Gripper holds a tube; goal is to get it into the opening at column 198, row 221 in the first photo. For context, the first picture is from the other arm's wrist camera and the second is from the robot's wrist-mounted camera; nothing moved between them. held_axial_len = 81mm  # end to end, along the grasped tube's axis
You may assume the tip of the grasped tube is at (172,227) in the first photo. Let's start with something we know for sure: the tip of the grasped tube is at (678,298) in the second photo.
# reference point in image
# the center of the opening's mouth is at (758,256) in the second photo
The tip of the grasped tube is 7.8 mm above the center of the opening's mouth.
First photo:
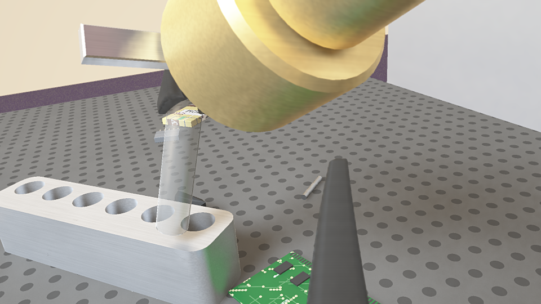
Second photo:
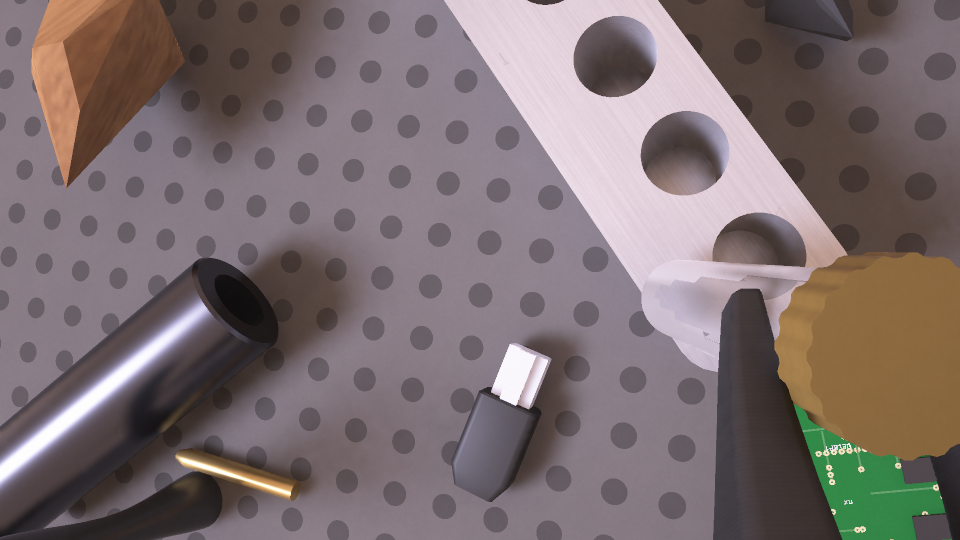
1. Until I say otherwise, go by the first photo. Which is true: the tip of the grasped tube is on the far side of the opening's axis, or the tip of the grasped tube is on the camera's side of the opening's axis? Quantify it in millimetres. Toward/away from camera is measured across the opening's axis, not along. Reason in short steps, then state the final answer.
Tip at (172,227), opening at (198,221)
Gap along the axis ≈ 7.8 mm
Pushed straight in, it lands at (174,240)
Its miss has a component of 13.6 px towards the camera
Scale that way ≈ 0.99 px/mm
Offset = 13.6 / 0.99 = 13.7 mm
=> camera's side, 13.7 mm

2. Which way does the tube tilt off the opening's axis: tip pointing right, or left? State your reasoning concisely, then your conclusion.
Tip at (172,227)
50 mm back along its center line: (182,136)
If it were straight, that would be at (153,137)
The difference has a component of 28.0 px right
At about 2.17 px/mm, that's 28.0 / 2.17 = 12.9 mm
Its tail end leans asin(12.9 / 50) = 15° that way, so its tip points left
=> left

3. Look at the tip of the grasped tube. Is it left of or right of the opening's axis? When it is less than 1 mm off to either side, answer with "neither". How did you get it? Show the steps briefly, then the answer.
Tip at (172,227), opening at (198,221)
Gap along the axis ≈ 7.8 mm
Pushed straight in, it lands at (174,240)
Its miss has a component of 26.6 px left
Scale that way ≈ 1.9 px/mm
Offset = 26.6 / 1.9 = 14.0 mm
=> left

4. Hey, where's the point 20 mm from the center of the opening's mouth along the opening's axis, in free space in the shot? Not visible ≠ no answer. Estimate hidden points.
(192,189)

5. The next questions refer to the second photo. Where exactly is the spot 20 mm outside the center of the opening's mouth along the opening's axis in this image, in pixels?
(773,248)

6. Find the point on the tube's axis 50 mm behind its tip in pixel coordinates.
(778,323)

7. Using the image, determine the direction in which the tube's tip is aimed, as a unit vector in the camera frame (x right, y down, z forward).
[0.00, -0.03, 1.00]

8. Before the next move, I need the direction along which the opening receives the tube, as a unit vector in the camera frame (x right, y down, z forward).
[0.24, 0.06, 0.97]

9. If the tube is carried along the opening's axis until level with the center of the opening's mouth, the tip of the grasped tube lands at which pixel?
(677,298)
